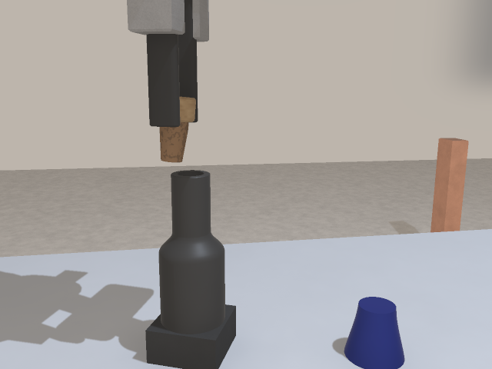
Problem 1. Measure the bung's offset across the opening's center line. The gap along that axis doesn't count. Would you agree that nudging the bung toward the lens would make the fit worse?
Yes
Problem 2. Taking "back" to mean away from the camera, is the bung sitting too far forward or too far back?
too far forward
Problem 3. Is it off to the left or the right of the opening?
left
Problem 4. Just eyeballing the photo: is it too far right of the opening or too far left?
It's too far left.
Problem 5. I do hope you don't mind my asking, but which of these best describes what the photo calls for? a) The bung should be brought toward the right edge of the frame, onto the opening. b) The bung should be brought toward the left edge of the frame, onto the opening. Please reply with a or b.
a
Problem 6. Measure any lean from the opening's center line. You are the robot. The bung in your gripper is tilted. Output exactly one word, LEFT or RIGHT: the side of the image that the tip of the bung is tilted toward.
LEFT
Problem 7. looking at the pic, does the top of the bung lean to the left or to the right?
right
